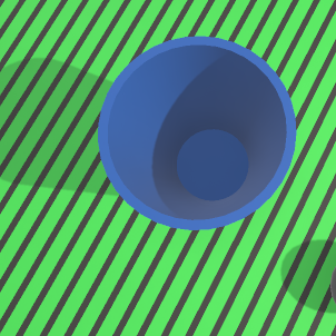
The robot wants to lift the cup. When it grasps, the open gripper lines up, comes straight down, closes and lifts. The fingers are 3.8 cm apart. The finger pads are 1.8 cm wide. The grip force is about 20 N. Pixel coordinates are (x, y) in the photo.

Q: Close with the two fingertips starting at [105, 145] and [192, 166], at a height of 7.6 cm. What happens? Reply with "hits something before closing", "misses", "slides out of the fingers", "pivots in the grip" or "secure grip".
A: secure grip
